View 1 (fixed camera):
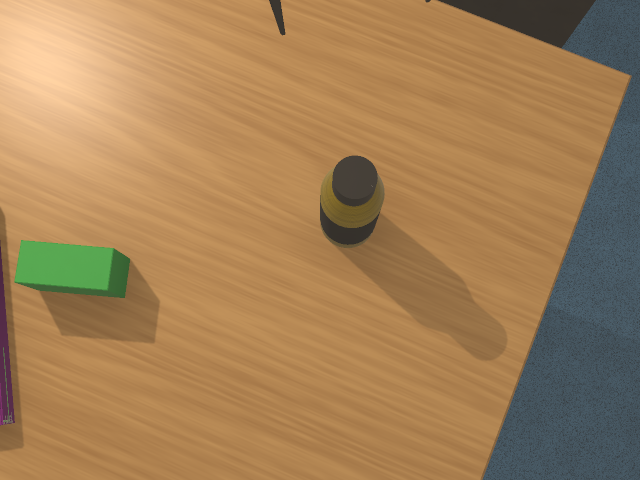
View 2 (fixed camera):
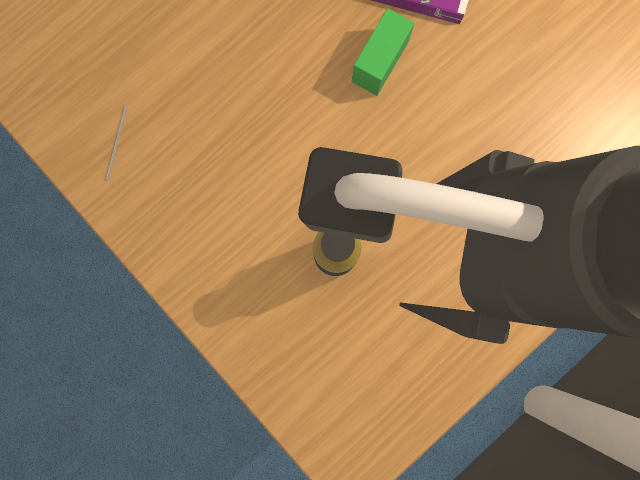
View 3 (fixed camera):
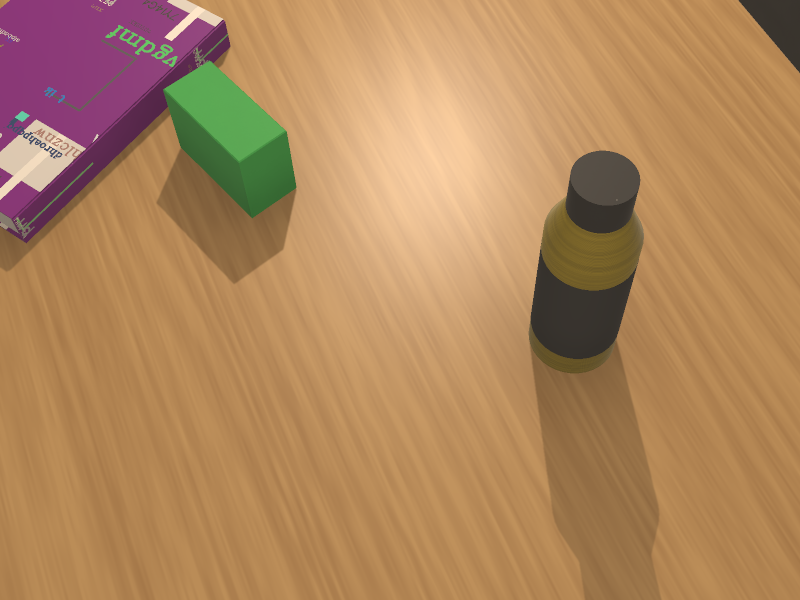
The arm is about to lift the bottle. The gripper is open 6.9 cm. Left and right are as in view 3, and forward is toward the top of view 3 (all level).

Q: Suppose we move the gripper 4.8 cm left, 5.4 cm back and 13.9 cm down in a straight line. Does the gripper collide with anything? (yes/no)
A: no
